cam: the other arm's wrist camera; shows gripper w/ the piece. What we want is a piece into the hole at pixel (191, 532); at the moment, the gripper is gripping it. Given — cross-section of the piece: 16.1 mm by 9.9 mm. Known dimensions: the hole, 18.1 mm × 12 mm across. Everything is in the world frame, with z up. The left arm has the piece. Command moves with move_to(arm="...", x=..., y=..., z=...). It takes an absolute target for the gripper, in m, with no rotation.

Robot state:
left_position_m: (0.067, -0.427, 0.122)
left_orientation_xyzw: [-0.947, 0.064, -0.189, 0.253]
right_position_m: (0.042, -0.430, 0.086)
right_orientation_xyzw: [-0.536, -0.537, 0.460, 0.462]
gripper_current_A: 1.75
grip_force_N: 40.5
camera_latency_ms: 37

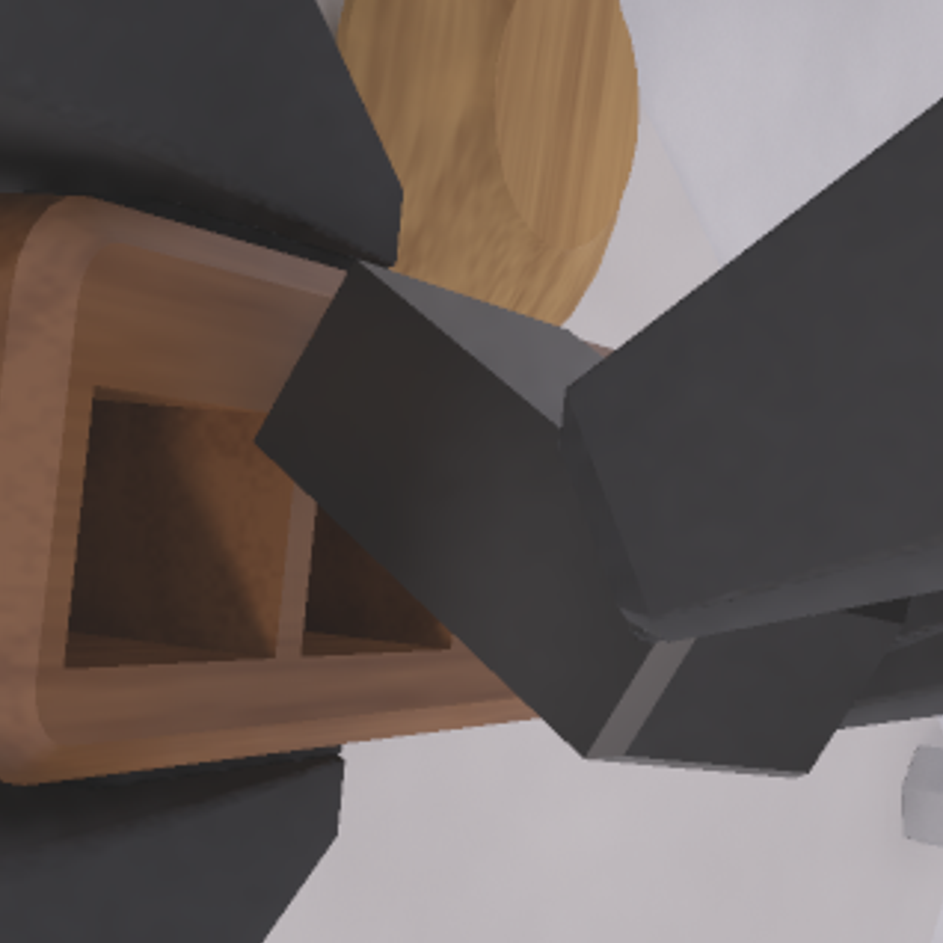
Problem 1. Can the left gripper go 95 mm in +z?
move_to(arm="left", x=0.067, y=-0.427, z=0.217)
